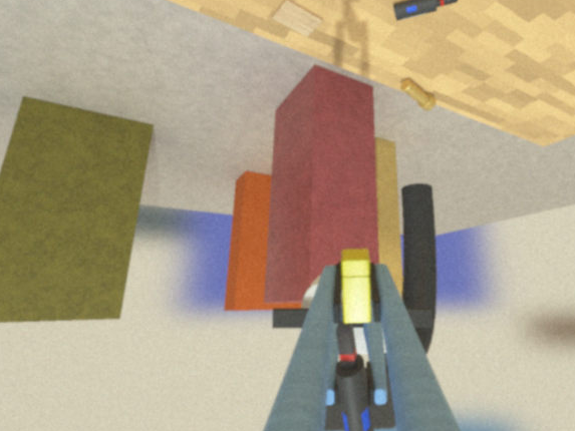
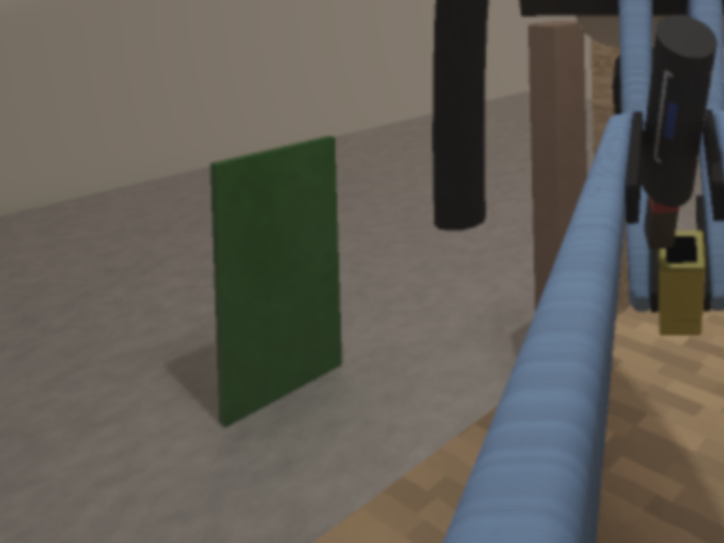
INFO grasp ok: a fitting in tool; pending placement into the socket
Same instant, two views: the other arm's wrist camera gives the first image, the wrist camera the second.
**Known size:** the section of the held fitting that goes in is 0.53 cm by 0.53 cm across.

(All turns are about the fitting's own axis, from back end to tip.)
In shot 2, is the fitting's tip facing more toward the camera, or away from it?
Away

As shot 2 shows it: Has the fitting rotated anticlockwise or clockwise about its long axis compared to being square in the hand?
Anticlockwise
